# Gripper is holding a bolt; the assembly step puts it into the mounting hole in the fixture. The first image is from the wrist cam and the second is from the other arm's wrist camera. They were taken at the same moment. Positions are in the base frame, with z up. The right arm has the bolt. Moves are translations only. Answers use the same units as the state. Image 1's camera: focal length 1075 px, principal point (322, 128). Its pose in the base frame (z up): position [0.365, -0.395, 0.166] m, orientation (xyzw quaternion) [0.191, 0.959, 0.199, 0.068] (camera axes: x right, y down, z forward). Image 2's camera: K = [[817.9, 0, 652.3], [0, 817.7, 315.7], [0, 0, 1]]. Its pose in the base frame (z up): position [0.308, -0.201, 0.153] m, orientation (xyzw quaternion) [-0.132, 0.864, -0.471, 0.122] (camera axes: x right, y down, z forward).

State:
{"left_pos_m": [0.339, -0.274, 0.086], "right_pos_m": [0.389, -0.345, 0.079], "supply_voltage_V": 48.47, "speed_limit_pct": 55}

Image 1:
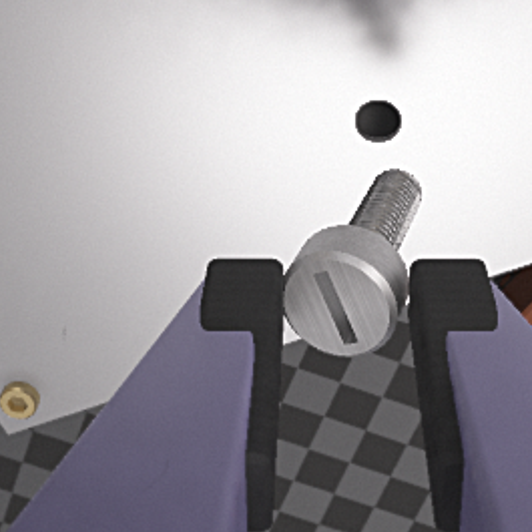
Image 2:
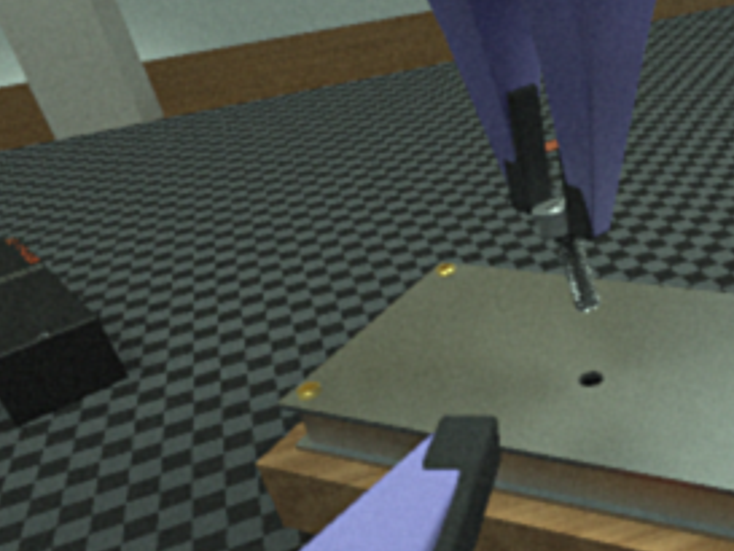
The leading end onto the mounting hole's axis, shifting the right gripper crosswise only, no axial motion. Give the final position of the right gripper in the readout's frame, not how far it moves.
[0.391, -0.345, 0.079]
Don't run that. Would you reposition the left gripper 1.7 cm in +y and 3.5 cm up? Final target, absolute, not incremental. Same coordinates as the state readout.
[0.339, -0.257, 0.121]
